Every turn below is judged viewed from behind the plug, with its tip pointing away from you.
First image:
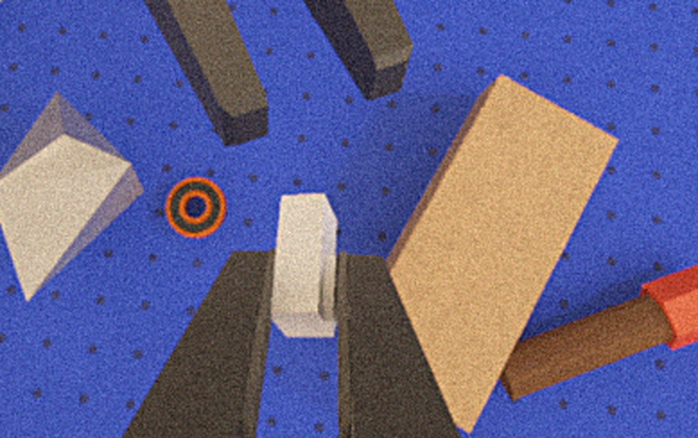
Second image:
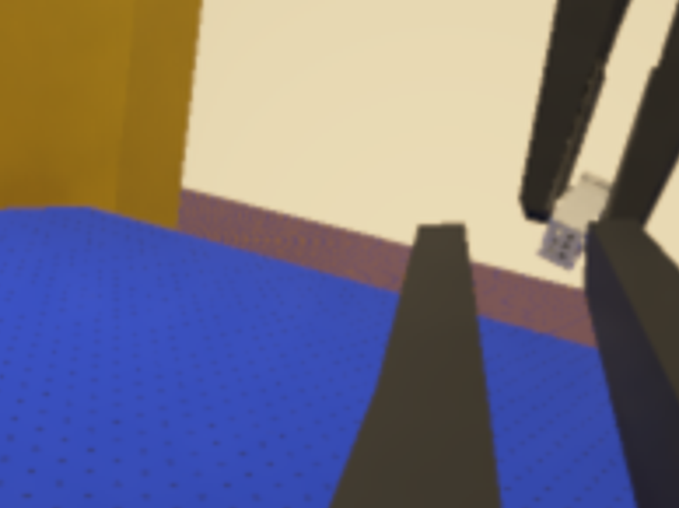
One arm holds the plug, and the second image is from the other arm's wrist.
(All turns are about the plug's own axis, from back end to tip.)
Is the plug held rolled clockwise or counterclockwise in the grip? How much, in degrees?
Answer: 14° counterclockwise
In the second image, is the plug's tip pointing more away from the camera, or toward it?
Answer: toward
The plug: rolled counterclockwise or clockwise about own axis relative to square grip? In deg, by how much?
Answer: 14° counterclockwise
